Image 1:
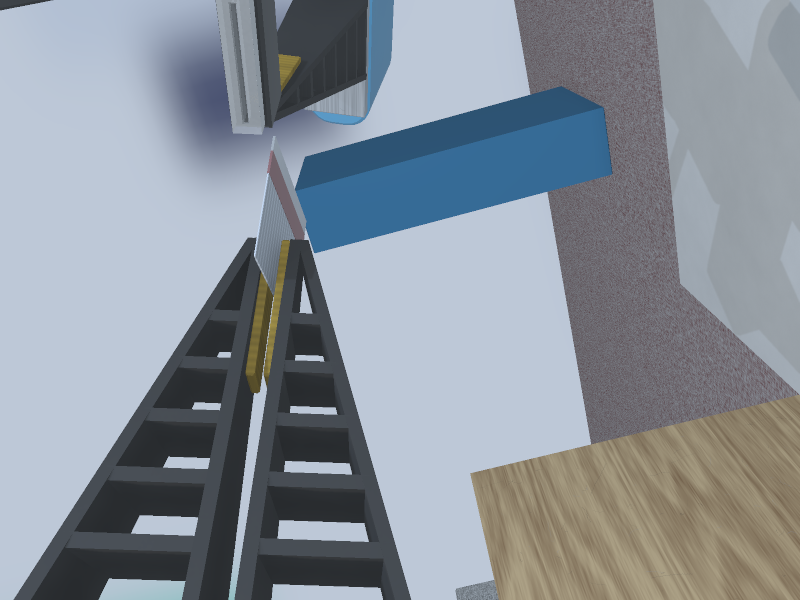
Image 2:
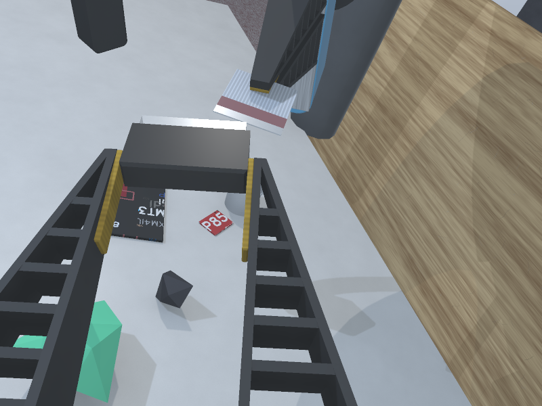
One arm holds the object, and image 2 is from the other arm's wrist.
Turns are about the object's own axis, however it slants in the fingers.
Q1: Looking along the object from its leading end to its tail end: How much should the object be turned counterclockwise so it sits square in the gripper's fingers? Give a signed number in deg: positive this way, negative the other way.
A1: 9.7
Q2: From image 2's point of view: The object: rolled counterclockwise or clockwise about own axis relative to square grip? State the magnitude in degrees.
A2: 9.7° clockwise
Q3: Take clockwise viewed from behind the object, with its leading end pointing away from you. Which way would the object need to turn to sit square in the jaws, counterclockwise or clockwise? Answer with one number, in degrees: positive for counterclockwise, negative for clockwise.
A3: -9.7
